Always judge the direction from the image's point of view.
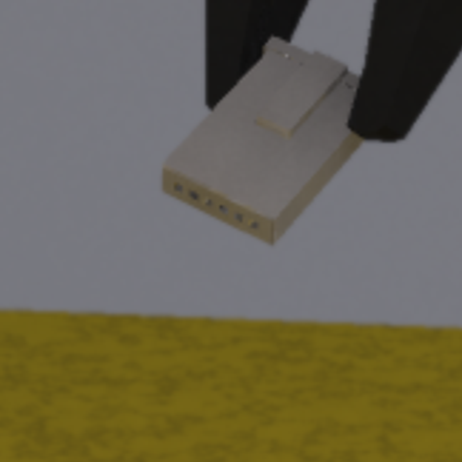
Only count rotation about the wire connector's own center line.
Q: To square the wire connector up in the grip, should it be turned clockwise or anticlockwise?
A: Anticlockwise

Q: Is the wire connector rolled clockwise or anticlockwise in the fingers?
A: Clockwise
